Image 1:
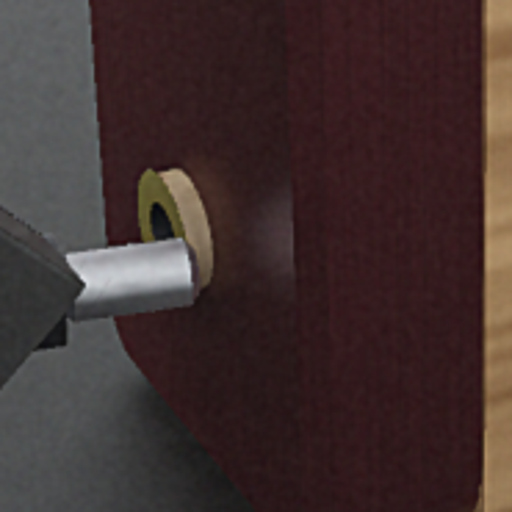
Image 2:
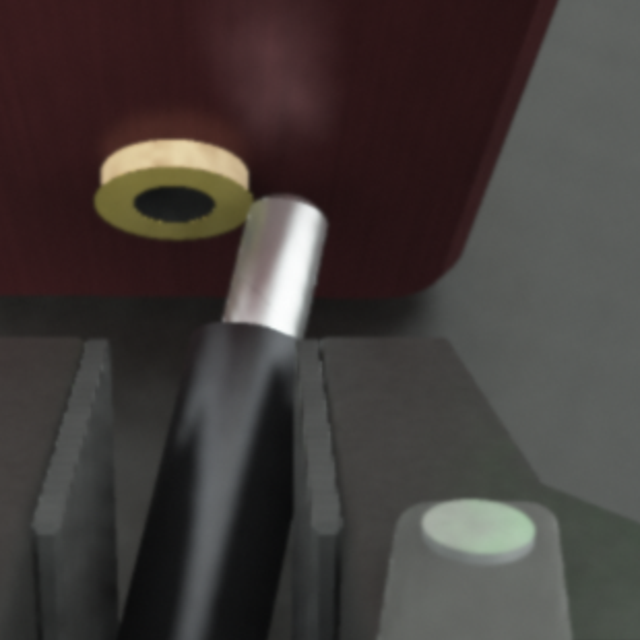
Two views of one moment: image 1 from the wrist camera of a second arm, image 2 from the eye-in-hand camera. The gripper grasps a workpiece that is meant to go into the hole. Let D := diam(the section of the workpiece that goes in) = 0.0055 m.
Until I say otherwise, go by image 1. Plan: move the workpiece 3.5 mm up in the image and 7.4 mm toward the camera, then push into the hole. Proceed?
Not yet. That move goes the wrong way. Tilt the workpiece's rear end 6 deg down in the image and 10 deg toward the camera, pivoting on its tip. Shift the workpiece 3.5 mm up in the image and 7.4 mm away from the camera. Then push it straight in.
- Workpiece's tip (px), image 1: [195, 270]
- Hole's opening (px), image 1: [163, 235]
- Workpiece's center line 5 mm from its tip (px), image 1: [133, 279]
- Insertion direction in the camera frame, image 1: [0.85, -0.20, 0.48]
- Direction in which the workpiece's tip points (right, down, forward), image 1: [0.94, -0.12, 0.31]
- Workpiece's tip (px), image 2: [290, 207]
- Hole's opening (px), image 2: [174, 204]
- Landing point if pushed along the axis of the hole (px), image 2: [290, 200]
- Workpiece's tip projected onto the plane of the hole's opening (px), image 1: [201, 268]

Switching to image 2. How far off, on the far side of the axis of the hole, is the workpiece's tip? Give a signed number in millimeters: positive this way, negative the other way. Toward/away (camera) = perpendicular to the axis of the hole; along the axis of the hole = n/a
-0.6

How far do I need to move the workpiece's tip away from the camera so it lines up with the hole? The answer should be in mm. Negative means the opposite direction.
0.6
